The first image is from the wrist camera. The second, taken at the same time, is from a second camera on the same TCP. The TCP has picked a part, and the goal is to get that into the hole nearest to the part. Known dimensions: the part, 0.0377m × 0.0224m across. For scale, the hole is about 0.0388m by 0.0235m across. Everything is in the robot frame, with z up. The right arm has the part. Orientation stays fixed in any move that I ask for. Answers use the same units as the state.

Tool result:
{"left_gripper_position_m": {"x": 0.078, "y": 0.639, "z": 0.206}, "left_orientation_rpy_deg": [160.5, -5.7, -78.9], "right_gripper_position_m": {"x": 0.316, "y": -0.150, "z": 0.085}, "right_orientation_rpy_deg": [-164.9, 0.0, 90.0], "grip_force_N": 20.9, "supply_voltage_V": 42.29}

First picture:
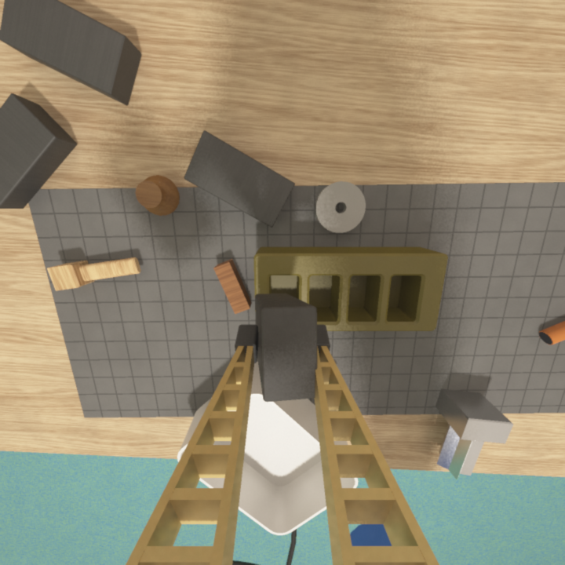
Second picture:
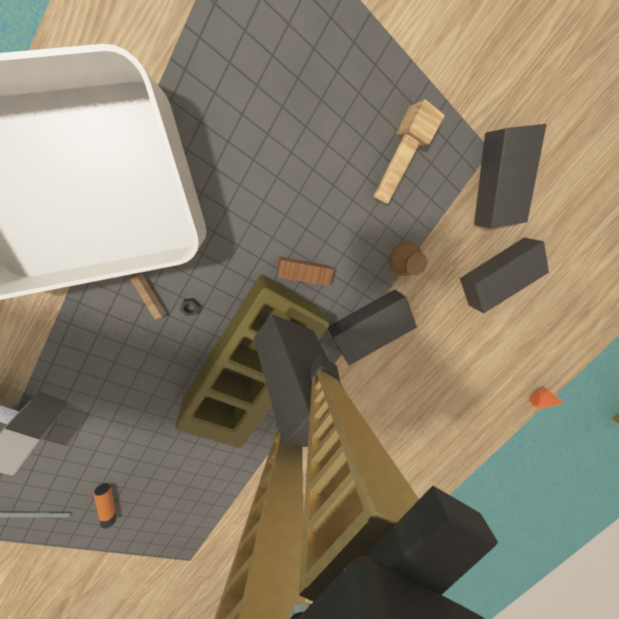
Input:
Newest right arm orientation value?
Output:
[-164.9, 0.0, 90.0]
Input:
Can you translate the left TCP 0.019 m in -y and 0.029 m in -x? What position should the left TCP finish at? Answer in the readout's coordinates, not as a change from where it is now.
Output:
{"x": 0.049, "y": 0.620, "z": 0.206}
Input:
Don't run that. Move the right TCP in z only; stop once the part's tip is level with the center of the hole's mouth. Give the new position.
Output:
{"x": 0.316, "y": -0.150, "z": 0.056}
